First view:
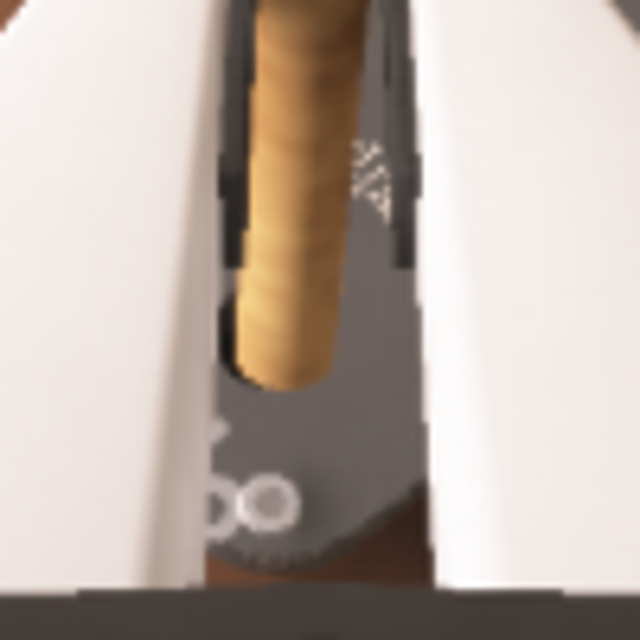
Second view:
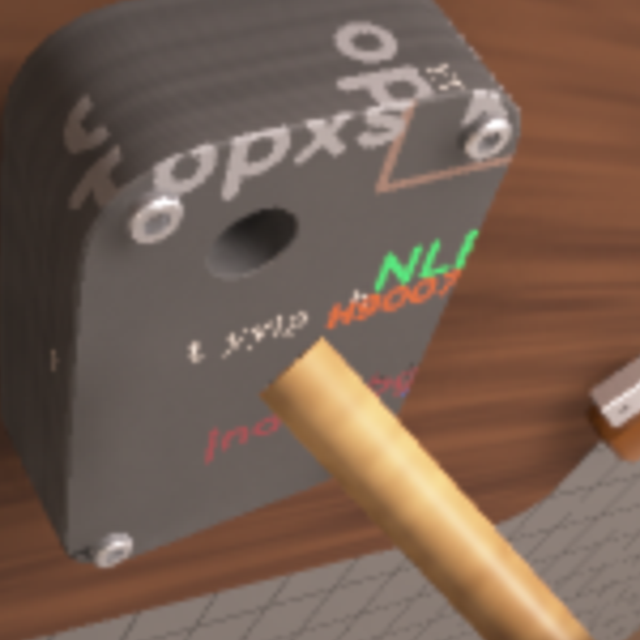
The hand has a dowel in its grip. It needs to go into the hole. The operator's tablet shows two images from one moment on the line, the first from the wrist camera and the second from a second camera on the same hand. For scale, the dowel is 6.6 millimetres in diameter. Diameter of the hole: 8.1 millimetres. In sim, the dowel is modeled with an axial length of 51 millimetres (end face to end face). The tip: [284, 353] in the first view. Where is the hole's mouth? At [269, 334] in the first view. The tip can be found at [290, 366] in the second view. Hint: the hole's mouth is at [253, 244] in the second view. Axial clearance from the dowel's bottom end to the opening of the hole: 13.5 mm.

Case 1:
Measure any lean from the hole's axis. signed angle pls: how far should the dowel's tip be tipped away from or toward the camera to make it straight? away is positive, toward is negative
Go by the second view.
+30°
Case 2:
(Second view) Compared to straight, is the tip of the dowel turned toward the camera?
Yes
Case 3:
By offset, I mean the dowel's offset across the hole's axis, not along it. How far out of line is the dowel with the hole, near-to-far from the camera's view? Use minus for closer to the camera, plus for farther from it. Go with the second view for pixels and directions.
-3 mm
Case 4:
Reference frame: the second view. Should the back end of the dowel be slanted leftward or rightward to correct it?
It should be slanted leftward.
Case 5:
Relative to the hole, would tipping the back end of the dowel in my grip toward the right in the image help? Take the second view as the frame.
No
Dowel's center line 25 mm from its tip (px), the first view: [307, 69]
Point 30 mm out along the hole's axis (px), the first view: [275, 237]
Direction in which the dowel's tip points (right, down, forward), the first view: [-0.06, 0.84, 0.53]
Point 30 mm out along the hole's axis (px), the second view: [431, 534]
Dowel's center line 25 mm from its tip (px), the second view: [502, 599]
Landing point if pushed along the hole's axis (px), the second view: [216, 241]
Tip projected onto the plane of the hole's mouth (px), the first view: [281, 386]
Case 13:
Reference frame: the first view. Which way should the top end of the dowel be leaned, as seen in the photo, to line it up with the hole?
Left
